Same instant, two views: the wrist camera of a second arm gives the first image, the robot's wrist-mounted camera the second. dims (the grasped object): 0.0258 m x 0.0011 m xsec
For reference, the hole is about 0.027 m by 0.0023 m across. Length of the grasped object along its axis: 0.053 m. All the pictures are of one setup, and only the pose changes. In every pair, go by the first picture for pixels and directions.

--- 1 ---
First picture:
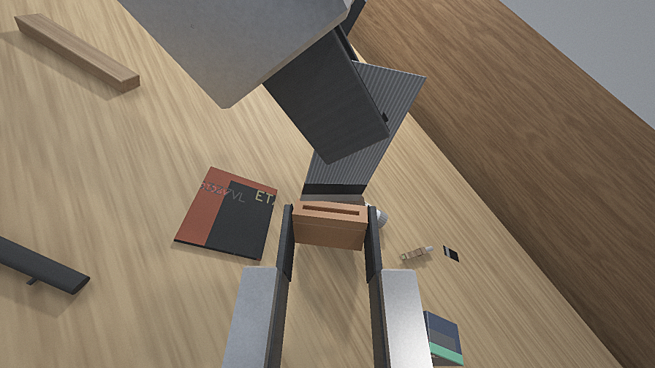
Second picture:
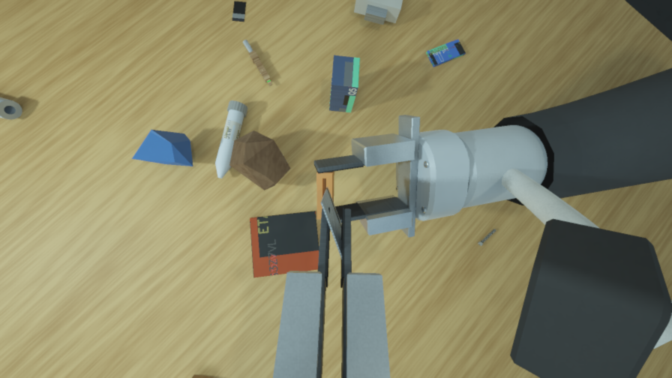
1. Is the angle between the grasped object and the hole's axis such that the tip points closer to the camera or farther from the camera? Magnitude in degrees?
Farther, 3°
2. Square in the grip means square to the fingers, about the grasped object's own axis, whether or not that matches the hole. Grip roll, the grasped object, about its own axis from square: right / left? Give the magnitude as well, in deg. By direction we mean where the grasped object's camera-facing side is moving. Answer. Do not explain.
Right, 21°
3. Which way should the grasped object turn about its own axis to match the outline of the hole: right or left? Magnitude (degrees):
Left, 21°
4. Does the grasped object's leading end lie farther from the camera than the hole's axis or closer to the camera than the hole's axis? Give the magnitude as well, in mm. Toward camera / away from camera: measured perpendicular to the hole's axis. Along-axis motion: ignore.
Closer, 8 mm
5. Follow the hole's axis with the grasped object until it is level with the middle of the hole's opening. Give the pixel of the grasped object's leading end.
(329, 222)
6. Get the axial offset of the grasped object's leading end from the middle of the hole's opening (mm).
14 mm

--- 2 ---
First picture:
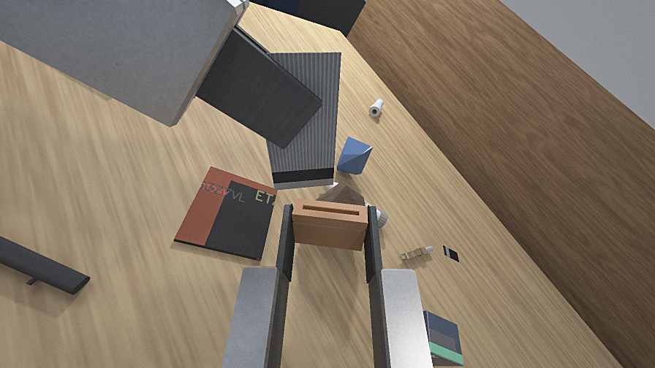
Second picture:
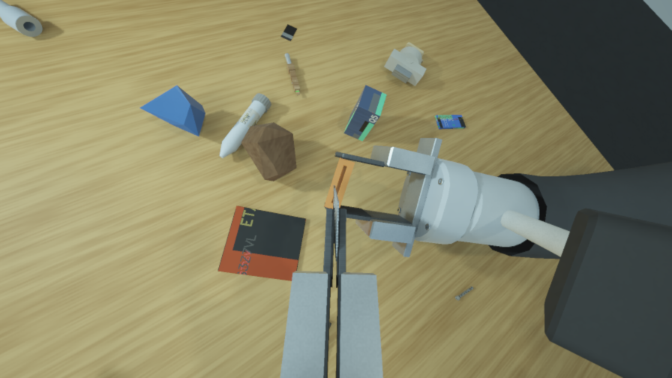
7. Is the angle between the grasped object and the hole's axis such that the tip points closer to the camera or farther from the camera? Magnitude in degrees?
Farther, 3°
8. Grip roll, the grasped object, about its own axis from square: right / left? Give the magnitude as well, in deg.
0°
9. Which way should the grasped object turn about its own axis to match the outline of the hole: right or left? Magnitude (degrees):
Left, 17°
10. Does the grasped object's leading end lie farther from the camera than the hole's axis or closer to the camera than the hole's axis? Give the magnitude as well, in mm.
Farther, 2 mm
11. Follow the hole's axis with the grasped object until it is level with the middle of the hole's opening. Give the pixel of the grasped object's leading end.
(305, 207)
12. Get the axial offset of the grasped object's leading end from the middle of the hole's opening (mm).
13 mm

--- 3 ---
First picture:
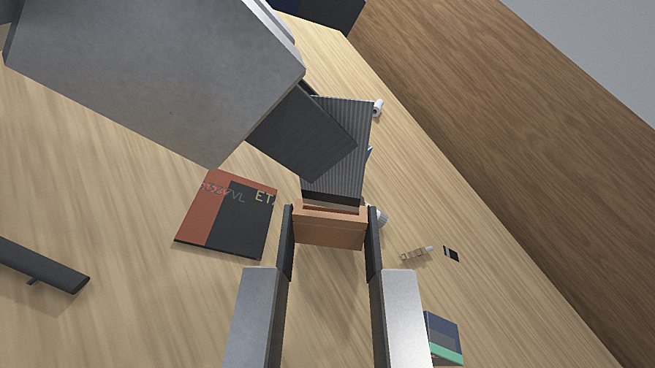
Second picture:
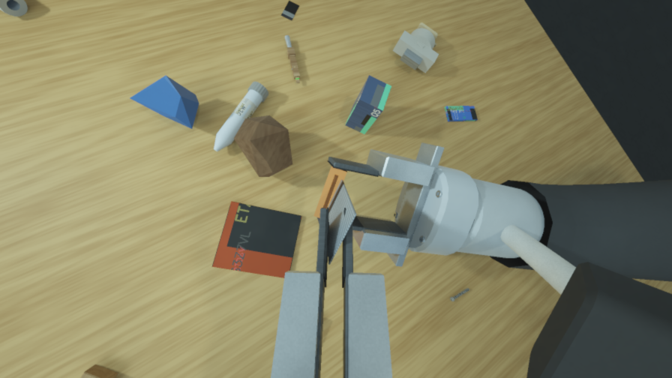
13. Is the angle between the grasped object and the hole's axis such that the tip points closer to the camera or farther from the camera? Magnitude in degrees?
Farther, 8°
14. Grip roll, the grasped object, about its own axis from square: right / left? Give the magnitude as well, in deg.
Left, 24°
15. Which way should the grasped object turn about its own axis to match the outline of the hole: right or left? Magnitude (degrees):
Right, 5°
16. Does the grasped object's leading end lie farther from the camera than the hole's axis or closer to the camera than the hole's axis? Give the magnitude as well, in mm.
Closer, 3 mm
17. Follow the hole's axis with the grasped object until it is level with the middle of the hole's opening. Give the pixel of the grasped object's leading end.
(330, 214)
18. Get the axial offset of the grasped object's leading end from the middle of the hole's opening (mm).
5 mm
